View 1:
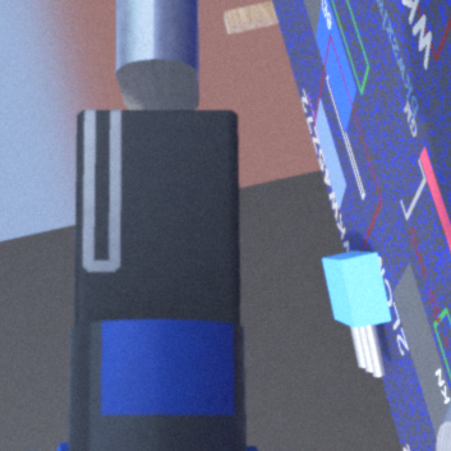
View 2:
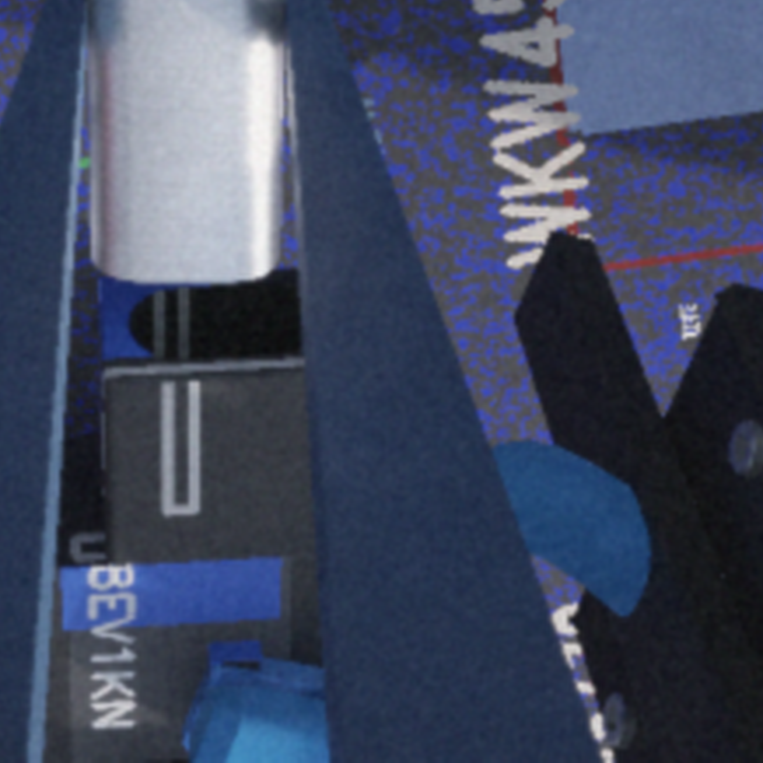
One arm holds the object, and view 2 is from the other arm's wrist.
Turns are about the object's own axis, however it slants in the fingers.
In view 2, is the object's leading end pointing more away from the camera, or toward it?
Toward
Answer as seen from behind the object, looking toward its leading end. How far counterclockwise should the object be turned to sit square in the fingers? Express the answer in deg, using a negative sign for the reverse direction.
0
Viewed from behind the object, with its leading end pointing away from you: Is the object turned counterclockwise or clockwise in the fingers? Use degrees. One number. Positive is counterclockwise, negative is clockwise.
0
